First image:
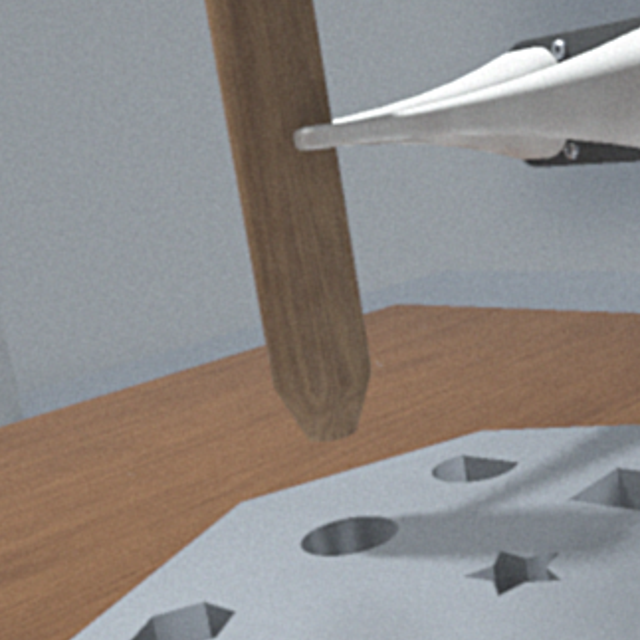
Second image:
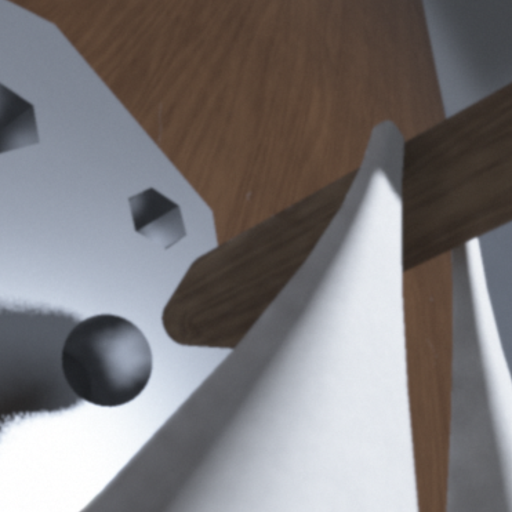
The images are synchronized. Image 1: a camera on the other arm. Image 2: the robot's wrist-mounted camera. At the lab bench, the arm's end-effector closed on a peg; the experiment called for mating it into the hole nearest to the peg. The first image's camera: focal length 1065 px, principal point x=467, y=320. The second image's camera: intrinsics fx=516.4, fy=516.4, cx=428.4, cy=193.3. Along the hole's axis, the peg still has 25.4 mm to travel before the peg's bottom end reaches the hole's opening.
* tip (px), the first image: x=332, y=433
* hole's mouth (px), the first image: x=349, y=535
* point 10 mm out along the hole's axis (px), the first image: x=342, y=495
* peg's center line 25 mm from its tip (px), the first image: x=314, y=329
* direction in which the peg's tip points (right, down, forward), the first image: [0.14, 0.97, 0.19]
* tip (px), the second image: x=183, y=321
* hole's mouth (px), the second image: x=110, y=358
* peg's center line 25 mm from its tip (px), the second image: x=264, y=280
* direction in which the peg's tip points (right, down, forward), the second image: [-0.85, 0.44, 0.29]
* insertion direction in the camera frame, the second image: [-0.85, 0.44, 0.29]
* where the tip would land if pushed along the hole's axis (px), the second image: x=111, y=358
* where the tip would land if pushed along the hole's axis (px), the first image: x=349, y=535
